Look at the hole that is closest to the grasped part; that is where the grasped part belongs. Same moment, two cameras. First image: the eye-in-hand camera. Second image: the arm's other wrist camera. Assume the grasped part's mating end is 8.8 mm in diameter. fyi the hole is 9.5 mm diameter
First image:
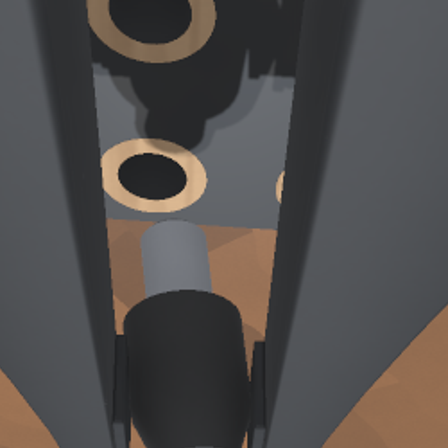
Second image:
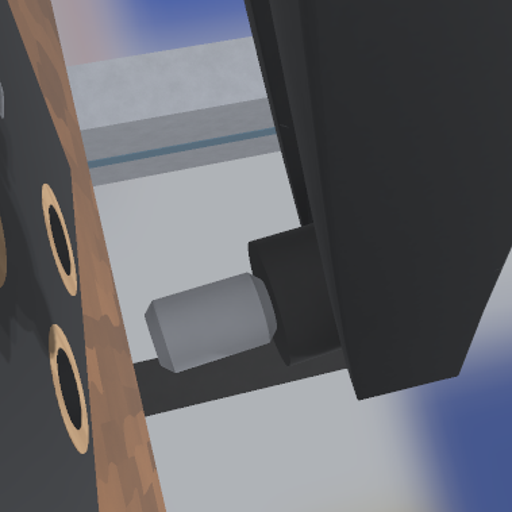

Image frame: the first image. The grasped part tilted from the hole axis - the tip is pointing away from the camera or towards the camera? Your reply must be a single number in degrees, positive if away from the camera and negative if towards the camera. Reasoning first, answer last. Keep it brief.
Tip at [172, 232]
30 mm back along its center line: [194, 434]
If it were straight, that would be at [168, 434]
The difference has a component of 0.1 px towards the camera
At about 3.61 px/mm, that's 0.1 / 3.61 = 0.0 mm
Its tail end leans asin(0.0 / 30) = 0° that way
So: 0
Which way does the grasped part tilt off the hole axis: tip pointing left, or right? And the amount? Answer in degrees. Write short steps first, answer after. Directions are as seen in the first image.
Tip at [172, 232]
30 mm back along its center line: [194, 434]
If it were straight, that would be at [168, 434]
The difference has a component of 26.0 px right
At about 7.88 px/mm, that's 26.0 / 7.88 = 3.3 mm
Its tail end leans asin(3.3 / 30) = 6° that way, so its tip points left
So: Left, 6 deg
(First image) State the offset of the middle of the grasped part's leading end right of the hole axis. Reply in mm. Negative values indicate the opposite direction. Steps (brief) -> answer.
Tip at [172, 232], hole at [152, 177]
Gap along the axis ≈ 9.9 mm
Pushed straight in, it lands at [173, 170]
Its miss has a component of 21.2 px right
Scale that way ≈ 7.33 px/mm
Offset = 21.2 / 7.33 = 2.9 mm
So: 2.9
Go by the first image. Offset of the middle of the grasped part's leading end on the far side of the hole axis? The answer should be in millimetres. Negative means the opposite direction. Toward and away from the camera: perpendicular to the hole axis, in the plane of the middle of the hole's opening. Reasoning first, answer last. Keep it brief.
The first image: tip at [172, 232], hole at [152, 177]
The second image: tip at [152, 340], hole at [69, 388]
Let g be the gap along the axis, d the offset away from the first image's camera, and s the offset to the right in the first image
s ≈ 2.9 mm
In the first image it looks 6.7 mm out along the axis: 0.78 g + 0.63 d - 0.01 s = 6.7
In the second image it looks 9.9 mm out along the axis: 0.98 g + 0.14 d + 0.12 s = 9.9
Solving: g = 10.0 mm, d = -1.7 mm
So: -1.7
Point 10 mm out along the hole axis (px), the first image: [150, 239]
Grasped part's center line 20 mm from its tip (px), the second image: [315, 289]
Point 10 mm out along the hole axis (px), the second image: [158, 368]
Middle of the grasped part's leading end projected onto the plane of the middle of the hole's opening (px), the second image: [63, 360]
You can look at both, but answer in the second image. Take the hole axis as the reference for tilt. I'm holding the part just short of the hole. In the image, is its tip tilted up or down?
Down
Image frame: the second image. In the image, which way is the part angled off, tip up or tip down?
Tip down
